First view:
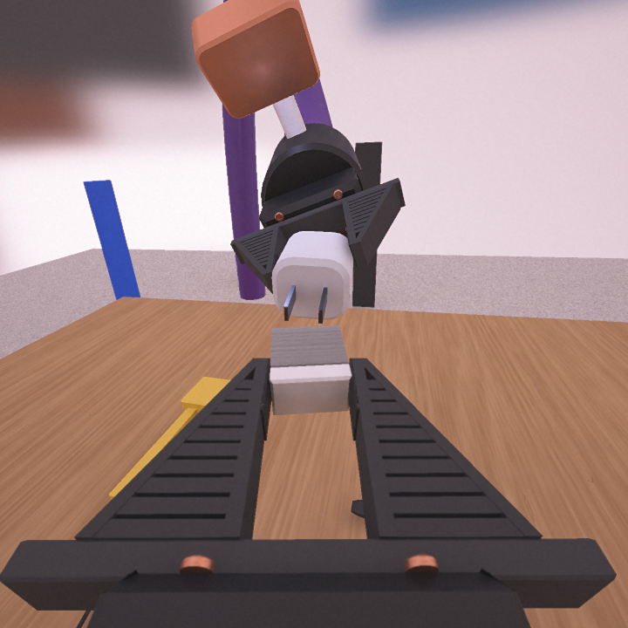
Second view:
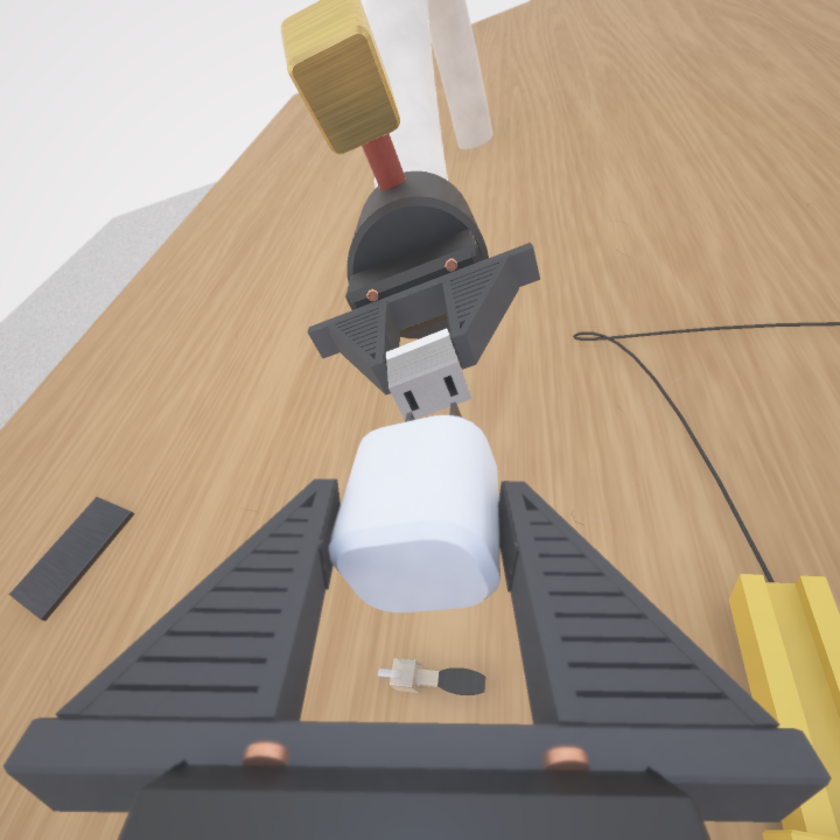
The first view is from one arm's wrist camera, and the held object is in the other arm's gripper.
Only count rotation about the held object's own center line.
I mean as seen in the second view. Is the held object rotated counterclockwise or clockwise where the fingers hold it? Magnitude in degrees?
Counterclockwise, 21°
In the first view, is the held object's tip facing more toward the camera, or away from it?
Toward
